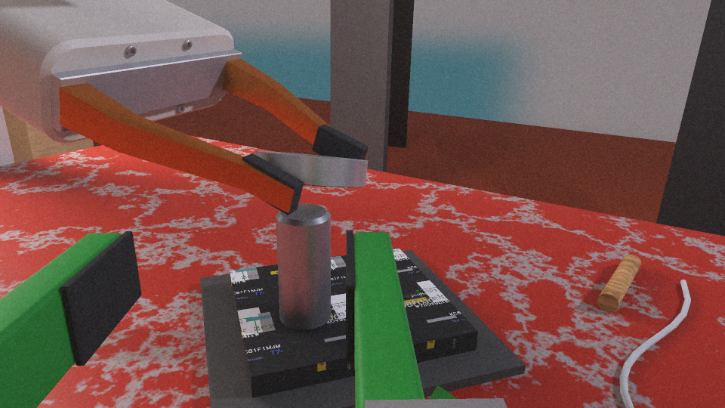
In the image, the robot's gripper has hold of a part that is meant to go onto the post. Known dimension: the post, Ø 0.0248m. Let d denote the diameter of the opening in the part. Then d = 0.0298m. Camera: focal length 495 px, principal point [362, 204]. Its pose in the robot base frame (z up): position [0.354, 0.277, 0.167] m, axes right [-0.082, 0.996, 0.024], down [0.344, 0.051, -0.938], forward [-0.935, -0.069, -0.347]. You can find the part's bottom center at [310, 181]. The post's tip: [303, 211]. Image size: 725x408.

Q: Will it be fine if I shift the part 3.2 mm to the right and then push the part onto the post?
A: Not yet. That move goes the wrong way. Swing the part's top 5.4° to the left and 13.6° nearer to the camera, pivoting on its bottom. Shift the part 3.2 mm to the left. Then guide it straight on.

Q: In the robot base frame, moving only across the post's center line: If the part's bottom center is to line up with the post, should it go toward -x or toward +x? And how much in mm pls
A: +x, 2.1 mm

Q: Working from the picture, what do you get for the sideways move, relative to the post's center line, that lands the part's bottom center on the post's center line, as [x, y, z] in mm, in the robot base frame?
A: [2.1, -2.9, 0.0]

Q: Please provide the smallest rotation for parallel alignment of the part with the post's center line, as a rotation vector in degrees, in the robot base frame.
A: [3, 14, 0]

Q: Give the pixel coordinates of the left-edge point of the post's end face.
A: [280, 211]

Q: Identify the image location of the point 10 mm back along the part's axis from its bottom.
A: [312, 158]

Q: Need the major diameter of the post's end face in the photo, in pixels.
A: 46 px

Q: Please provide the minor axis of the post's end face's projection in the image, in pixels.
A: 17 px

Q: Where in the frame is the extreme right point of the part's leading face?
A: [365, 185]

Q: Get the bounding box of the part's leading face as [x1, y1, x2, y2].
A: [253, 175, 365, 187]

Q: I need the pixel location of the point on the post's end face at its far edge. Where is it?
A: [303, 203]

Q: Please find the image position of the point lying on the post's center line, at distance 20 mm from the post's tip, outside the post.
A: [302, 168]

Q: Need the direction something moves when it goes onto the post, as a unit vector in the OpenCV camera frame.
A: [-0.02, 0.94, 0.35]

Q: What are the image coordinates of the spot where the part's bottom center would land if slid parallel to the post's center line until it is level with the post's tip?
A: [310, 210]
